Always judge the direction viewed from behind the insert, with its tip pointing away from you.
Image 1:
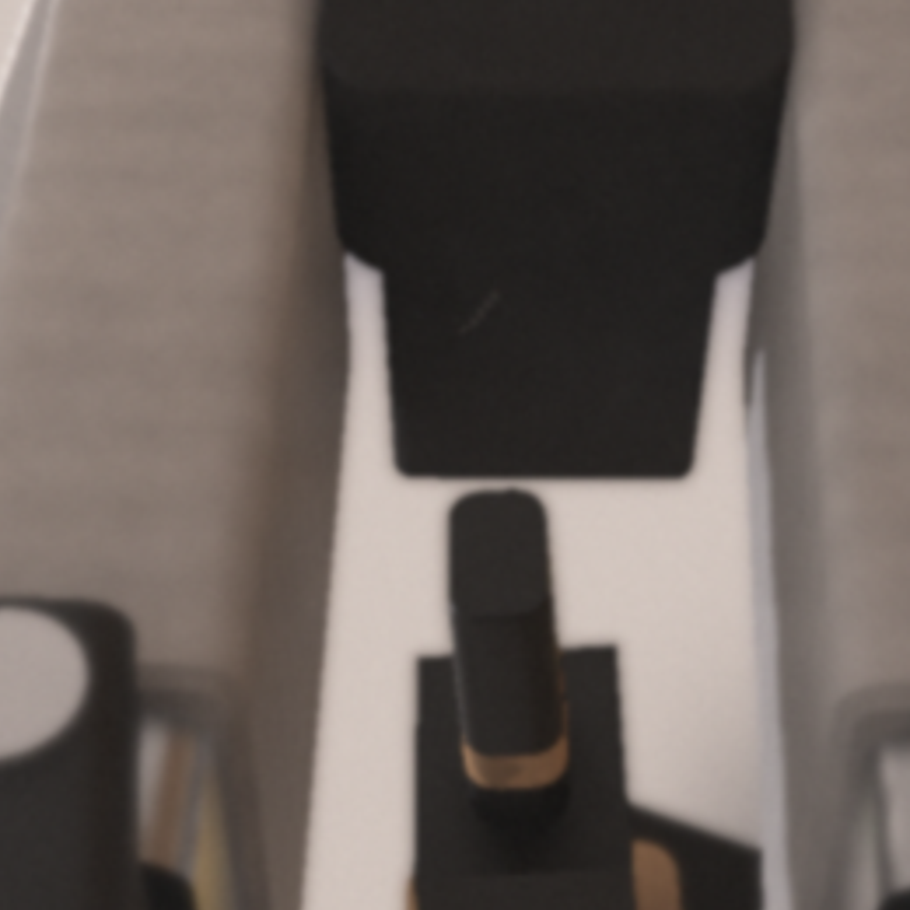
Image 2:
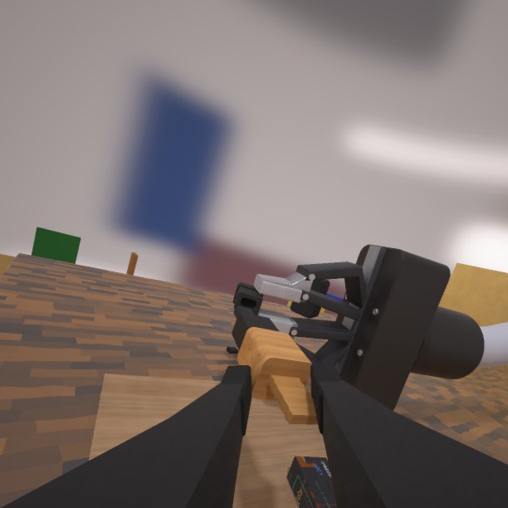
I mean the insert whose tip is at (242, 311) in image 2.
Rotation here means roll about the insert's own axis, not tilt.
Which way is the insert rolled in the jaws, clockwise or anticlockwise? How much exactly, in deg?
24 deg clockwise

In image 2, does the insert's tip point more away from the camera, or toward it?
Away

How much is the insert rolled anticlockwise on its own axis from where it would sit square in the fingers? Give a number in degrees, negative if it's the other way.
-24

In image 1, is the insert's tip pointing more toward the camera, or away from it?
Toward
